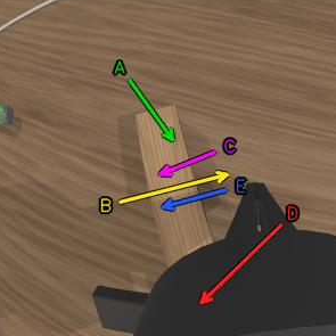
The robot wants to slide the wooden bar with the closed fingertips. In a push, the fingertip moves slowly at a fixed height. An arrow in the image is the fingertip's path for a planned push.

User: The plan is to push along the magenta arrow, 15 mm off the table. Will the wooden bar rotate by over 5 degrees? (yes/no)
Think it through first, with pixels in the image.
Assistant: The push goes from (214, 152) to (160, 173).
In the image, it goes mostly left.
The center of mass is at (176, 198).
The push's line passes above the center of mass.
Pushing left, above the center of mass, turns it counterclockwise.
Answer: yes
